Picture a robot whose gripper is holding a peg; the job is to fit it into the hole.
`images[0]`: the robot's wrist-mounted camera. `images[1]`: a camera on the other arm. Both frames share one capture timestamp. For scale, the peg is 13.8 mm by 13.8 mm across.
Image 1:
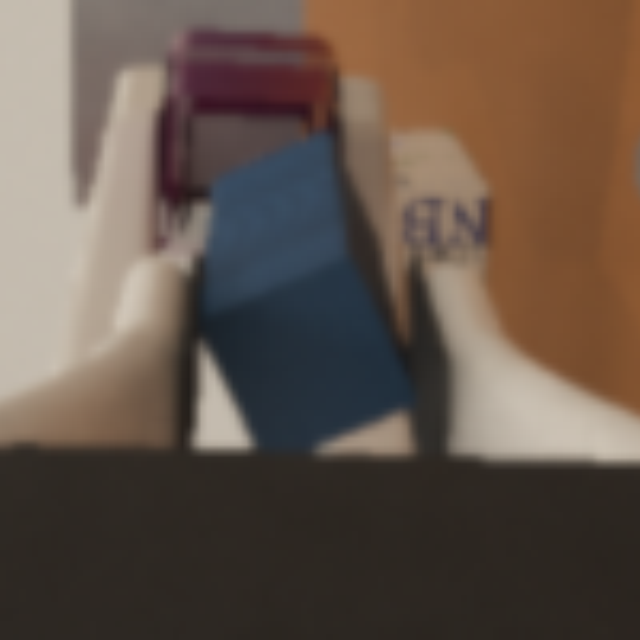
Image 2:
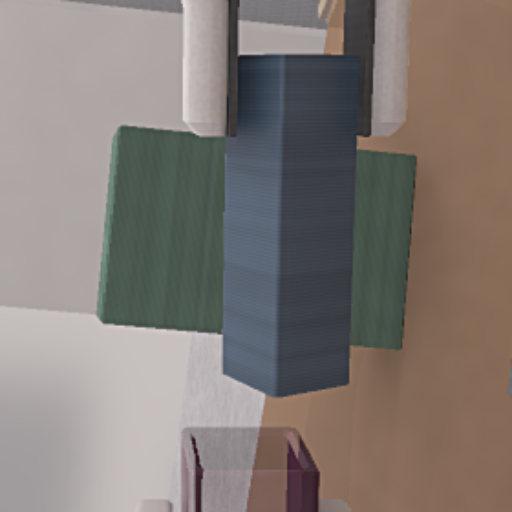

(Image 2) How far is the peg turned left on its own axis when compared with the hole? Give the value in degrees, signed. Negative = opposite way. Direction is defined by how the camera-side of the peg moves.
-28
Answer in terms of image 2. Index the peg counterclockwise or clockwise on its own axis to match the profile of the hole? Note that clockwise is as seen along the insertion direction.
Clockwise
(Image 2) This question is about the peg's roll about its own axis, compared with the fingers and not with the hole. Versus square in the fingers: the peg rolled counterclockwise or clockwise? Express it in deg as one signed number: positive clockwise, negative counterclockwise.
-26
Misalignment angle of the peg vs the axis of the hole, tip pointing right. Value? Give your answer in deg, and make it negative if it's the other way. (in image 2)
0
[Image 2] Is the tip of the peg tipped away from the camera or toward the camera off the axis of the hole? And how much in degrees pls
0°
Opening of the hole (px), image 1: (247, 182)
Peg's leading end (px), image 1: (296, 211)
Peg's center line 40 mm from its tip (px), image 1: (304, 332)
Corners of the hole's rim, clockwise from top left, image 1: (186, 114), (316, 122), (308, 248), (179, 241)
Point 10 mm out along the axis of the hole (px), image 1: (246, 204)
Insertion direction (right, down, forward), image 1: [0.01, -0.14, 0.99]
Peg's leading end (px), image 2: (284, 378)
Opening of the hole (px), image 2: (246, 448)
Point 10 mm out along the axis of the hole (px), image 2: (248, 384)
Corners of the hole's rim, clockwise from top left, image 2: (194, 430), (286, 430), (304, 467), (202, 467)
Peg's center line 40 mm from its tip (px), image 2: (290, 110)
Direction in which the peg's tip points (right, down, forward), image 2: [0.00, 0.99, 0.14]
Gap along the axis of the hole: 11.0 mm
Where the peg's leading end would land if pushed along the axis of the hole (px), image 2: (282, 448)
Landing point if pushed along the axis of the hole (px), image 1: (294, 186)
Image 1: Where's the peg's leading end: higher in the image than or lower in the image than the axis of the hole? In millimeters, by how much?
Lower, 0.5 mm
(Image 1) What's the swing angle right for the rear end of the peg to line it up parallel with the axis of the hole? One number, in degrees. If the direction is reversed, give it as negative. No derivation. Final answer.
0
